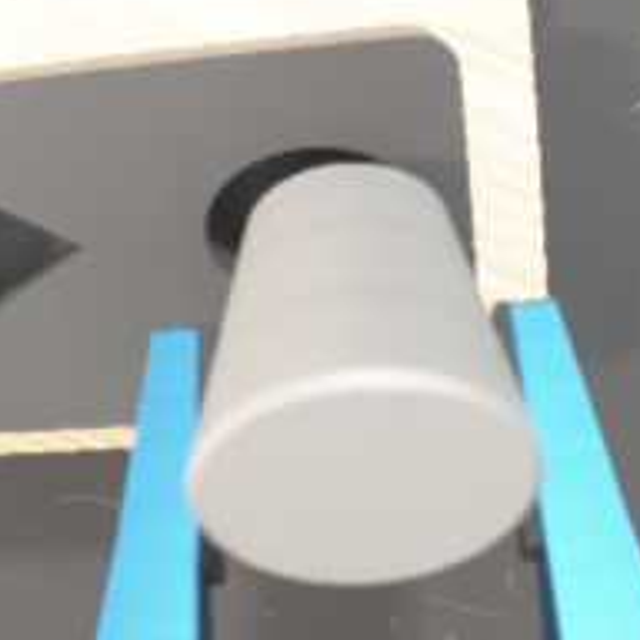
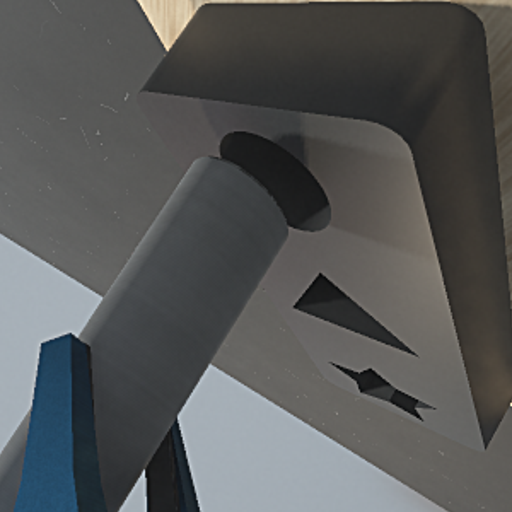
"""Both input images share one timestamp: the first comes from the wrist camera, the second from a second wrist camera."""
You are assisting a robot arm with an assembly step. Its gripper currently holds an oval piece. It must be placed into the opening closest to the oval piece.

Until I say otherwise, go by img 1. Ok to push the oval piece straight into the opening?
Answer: Not yet. Shift the oval piece 5.2 mm left and 1.4 mm down in the image. Then guide it straight in.
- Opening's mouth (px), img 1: [313, 224]
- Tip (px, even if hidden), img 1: [347, 229]
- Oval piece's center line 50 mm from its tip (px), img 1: [357, 359]
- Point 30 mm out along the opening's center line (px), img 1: [310, 284]
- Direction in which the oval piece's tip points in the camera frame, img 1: [0.01, -0.21, 0.98]
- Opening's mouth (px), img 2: [274, 185]
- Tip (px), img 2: [242, 200]
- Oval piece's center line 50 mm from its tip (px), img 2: [108, 409]
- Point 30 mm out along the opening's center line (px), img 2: [198, 302]
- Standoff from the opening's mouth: 8.1 mm
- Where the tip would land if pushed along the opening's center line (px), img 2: [262, 168]
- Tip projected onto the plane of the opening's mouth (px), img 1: [346, 216]
